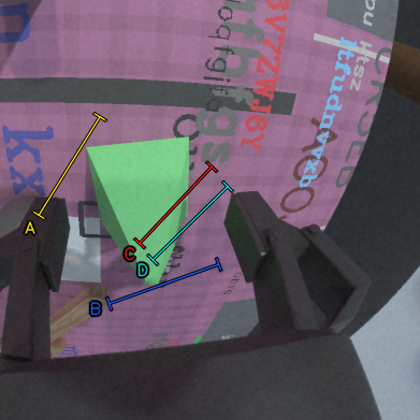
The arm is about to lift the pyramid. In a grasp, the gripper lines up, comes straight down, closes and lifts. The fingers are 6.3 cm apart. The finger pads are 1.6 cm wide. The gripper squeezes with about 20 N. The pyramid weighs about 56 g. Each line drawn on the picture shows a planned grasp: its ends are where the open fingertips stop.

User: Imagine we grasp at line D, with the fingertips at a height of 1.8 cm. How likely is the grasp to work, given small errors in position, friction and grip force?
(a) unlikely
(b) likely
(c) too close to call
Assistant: a
